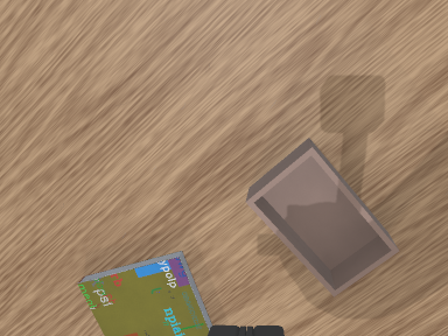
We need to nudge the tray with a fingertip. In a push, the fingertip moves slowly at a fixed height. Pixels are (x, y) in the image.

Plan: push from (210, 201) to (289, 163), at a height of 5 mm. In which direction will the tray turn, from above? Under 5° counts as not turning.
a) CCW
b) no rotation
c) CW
c
